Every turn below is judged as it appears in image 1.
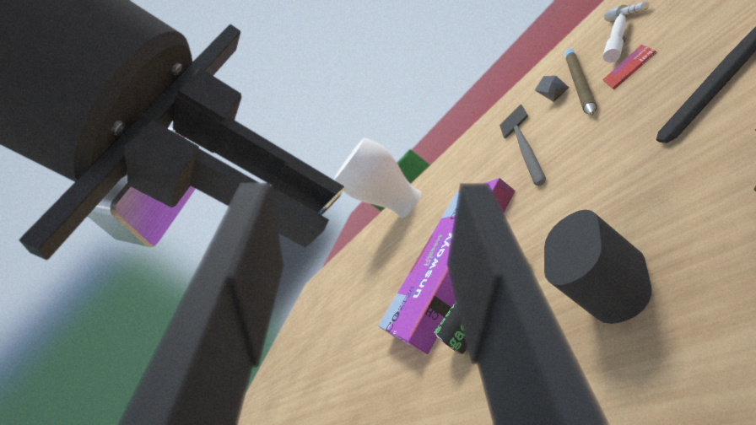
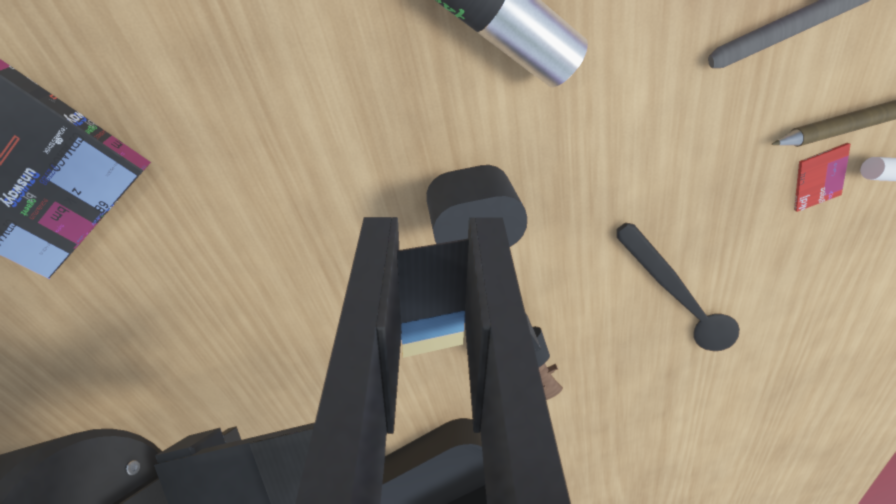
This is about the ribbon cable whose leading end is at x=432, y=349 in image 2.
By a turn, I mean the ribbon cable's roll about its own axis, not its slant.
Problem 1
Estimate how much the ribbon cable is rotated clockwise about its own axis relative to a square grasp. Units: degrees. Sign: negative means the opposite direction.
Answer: 16

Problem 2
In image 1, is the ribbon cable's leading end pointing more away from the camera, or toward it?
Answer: toward
